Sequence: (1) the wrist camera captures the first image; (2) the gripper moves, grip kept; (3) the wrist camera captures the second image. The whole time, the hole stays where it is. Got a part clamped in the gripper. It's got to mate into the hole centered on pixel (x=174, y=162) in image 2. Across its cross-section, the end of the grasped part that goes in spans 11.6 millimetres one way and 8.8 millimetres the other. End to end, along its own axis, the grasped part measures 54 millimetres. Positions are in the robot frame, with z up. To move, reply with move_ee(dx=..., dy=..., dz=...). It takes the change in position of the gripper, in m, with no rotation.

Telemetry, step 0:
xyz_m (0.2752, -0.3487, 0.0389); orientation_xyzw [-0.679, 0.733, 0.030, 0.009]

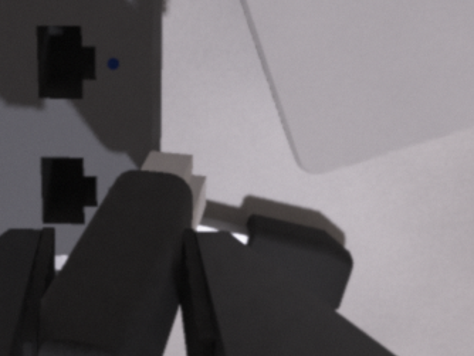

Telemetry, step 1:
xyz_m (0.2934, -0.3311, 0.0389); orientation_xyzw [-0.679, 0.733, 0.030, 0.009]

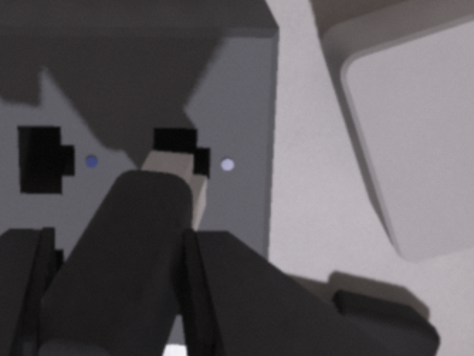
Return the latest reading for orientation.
[-0.679, 0.733, 0.030, 0.009]
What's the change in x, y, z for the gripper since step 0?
(0.0182, 0.0176, 0.0000)
